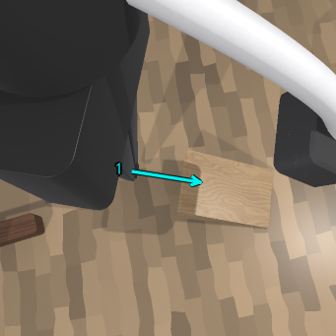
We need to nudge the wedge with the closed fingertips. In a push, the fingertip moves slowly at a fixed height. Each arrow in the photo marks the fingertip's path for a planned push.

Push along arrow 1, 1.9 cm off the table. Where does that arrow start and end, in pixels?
From (132, 171) to (199, 182)

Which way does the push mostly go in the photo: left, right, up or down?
right

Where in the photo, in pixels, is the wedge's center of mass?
(214, 189)

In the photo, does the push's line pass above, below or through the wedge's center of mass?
Through it

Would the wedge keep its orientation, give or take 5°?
Yes.
